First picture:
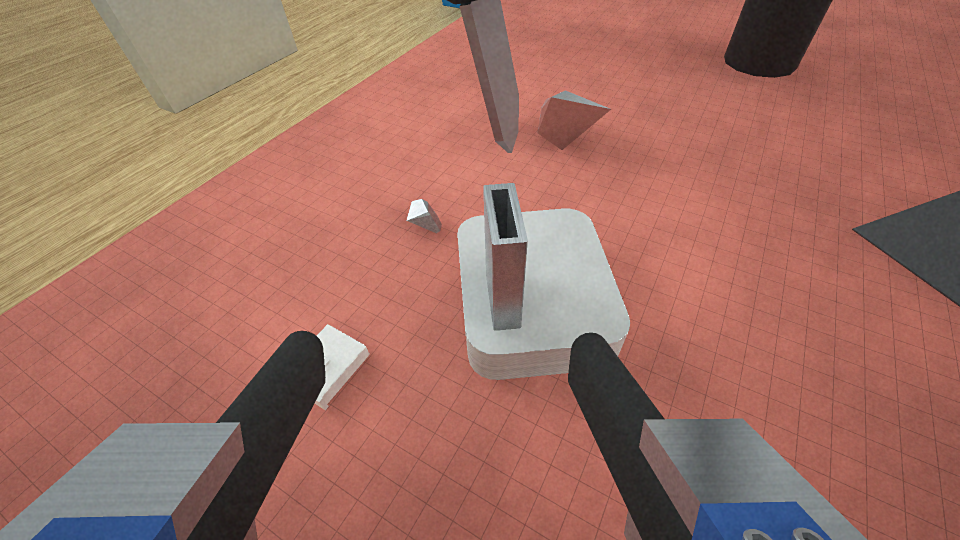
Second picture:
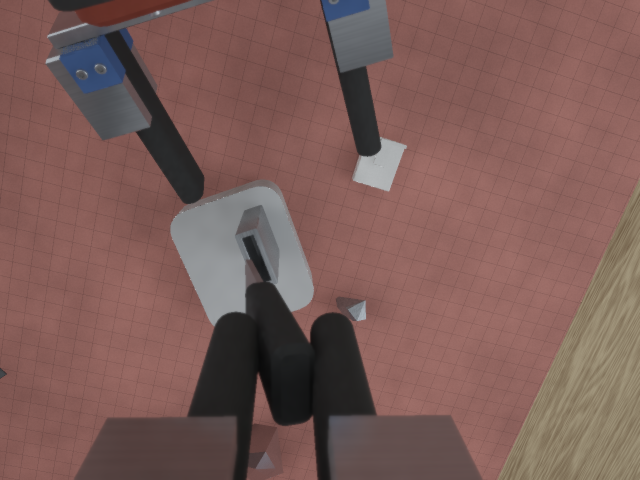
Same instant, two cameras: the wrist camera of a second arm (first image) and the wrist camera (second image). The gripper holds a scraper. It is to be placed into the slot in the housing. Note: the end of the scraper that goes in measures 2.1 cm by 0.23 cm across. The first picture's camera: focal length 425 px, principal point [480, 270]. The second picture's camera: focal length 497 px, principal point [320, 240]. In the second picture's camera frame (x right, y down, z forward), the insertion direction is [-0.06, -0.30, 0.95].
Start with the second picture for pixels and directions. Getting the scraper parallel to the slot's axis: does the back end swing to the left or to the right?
Left
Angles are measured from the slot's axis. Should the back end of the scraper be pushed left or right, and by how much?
Left, 11°
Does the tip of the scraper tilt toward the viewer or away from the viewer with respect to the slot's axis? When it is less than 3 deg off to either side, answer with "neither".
Away
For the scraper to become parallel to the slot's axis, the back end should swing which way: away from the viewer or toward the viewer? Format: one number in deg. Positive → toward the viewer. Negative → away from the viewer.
-7
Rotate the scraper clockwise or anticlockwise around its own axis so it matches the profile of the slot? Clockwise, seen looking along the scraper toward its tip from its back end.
Anticlockwise
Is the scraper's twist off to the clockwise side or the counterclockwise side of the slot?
clockwise
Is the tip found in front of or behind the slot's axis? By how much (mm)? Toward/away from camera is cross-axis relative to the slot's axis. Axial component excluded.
In front, 1 mm
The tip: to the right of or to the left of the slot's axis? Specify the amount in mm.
Left, 3 mm
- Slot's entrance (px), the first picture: [504, 211]
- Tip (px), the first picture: [513, 142]
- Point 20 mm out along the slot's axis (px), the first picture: [504, 161]
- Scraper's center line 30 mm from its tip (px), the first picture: [488, 33]
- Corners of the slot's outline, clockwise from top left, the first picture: [491, 189], [507, 188], [518, 236], [499, 238]
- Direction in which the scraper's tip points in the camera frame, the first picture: [0.25, 0.61, 0.75]
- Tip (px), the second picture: [246, 278]
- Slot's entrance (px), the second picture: [256, 259]
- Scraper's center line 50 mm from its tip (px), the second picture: [265, 321]
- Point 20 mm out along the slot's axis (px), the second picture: [254, 274]
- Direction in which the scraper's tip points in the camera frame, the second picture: [-0.26, -0.21, 0.94]
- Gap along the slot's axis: 27 mm
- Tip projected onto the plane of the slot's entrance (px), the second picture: [251, 257]
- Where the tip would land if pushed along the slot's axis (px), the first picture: [511, 215]
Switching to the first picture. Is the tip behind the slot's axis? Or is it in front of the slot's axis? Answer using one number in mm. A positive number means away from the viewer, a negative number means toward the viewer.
-2
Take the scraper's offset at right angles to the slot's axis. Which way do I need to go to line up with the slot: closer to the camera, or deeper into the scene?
Deeper into the scene.
